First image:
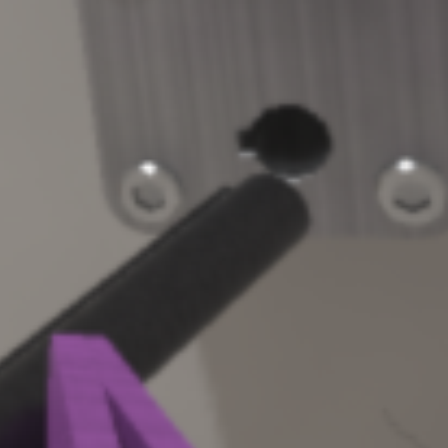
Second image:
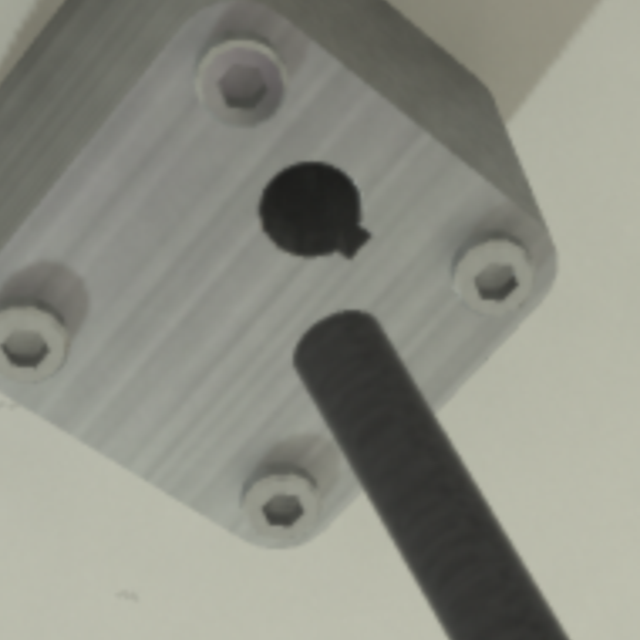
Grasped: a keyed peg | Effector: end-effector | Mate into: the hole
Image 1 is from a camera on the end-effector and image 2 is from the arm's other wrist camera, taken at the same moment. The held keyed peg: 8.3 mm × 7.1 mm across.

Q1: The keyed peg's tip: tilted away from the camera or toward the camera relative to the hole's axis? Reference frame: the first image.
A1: toward
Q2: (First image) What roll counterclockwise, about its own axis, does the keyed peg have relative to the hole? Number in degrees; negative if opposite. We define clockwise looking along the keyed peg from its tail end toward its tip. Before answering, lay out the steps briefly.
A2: Across its tip, its midline runs from (229, 195) to (316, 225)
Matched to the hole, that would run from (230, 203) to (316, 216)
So it's rolled about 11° clockwise
Answer: -11
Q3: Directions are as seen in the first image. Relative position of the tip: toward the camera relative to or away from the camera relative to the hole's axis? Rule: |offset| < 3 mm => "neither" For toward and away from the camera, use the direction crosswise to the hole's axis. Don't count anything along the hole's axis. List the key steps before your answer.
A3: The first image: tip at (272, 210), hole at (289, 141)
The second image: tip at (338, 348), hole at (311, 211)
Let g be the gap along the axis, d the offset away from the first image's camera, and s the offset to the right in the first image
s ≈ -0.3 mm
In the first image it looks 6.4 mm out along the axis: 0.38 g + 0.93 d = 6.4
In the second image it looks 9.7 mm out along the axis: 0.48 g - 0.3 d - 0.82 s = 9.7
Solving: g = 19.1 mm, d = -0.9 mm
Answer: neither
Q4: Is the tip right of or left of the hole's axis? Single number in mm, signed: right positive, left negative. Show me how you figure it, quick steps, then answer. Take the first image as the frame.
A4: Tip at (272, 210), hole at (289, 141)
Gap along the axis ≈ 19.2 mm
Pushed straight in, it lands at (288, 133)
Its miss has a component of 2.6 px left
Scale that way ≈ 10.24 px/mm
Offset = 2.6 / 10.24 = 0.3 mm
Answer: -0.3
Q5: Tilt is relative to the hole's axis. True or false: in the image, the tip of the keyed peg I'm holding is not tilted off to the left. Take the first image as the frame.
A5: True
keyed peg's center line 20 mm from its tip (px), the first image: (159, 306)
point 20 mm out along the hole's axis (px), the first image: (272, 223)
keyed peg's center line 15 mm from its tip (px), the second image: (423, 493)
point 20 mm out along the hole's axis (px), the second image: (348, 344)
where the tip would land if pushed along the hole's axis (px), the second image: (304, 219)
